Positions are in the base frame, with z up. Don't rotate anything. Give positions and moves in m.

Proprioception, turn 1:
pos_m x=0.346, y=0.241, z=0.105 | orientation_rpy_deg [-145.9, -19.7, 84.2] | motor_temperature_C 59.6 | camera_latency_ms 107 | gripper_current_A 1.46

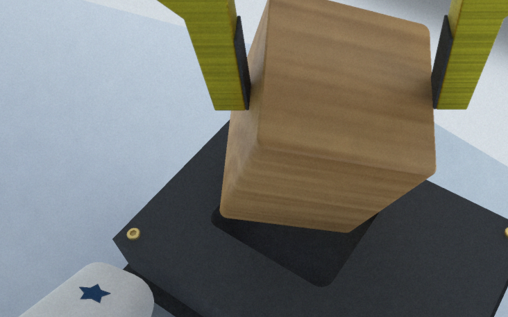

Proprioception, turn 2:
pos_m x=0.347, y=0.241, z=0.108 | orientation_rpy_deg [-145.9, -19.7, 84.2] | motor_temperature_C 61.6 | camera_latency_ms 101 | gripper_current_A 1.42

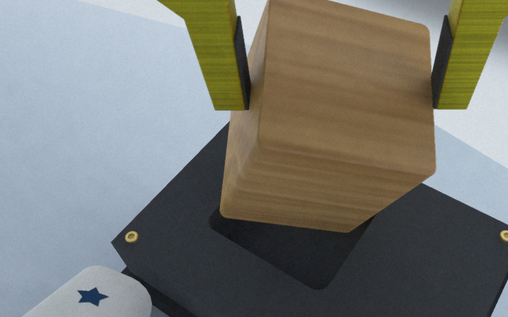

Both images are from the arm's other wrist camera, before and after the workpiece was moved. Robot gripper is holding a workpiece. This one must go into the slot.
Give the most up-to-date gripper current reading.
1.42 A
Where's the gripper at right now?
x=0.347, y=0.241, z=0.108
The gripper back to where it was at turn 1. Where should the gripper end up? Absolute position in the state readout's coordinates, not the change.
x=0.346, y=0.241, z=0.105
